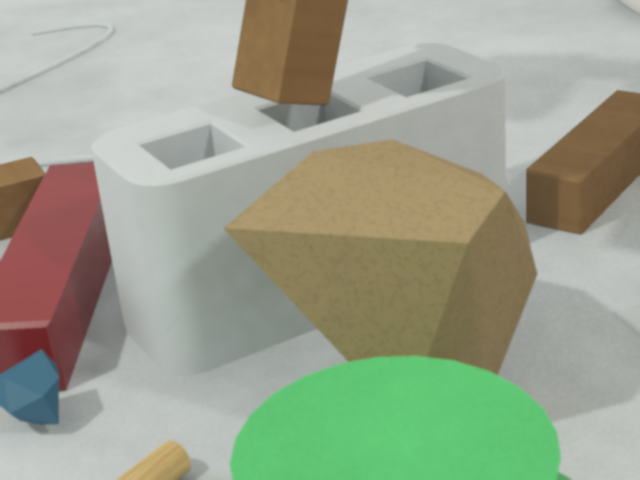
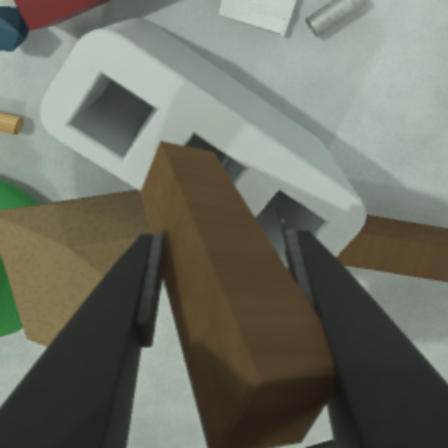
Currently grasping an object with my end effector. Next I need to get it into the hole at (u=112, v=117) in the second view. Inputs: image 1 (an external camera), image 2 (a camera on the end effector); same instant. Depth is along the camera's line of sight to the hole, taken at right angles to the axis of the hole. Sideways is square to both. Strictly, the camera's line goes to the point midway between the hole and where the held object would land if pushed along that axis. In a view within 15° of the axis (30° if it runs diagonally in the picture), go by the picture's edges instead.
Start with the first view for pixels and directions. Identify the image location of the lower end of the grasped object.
[279, 97]
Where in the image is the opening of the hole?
[191, 143]
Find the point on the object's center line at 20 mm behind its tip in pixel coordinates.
[293, 20]
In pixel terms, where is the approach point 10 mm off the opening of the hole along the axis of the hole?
[186, 106]
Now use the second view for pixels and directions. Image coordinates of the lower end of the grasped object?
[177, 170]
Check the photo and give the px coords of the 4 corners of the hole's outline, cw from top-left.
[101, 73], [157, 110], [123, 159], [68, 125]
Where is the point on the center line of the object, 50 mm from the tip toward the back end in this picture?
[234, 302]
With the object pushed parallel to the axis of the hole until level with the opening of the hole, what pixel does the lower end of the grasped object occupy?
[178, 162]
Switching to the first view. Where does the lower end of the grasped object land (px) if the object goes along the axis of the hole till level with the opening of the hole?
[281, 118]
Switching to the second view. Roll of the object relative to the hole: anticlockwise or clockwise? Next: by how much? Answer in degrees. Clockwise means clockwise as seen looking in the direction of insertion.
anticlockwise, 13°
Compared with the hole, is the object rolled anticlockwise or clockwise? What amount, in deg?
anticlockwise, 13°
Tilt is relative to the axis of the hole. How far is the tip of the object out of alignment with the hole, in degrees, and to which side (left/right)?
21 degrees, left
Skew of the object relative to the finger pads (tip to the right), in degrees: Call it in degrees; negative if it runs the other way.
-19
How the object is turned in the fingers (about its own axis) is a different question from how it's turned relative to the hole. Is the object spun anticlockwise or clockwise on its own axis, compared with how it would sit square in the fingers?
clockwise
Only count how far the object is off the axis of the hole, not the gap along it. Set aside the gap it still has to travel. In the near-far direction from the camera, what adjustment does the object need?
Move it nearer the camera.
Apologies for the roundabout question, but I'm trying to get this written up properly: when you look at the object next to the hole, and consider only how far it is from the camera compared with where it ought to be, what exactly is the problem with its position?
It's too far from the camera
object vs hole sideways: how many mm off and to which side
25.3 mm, right
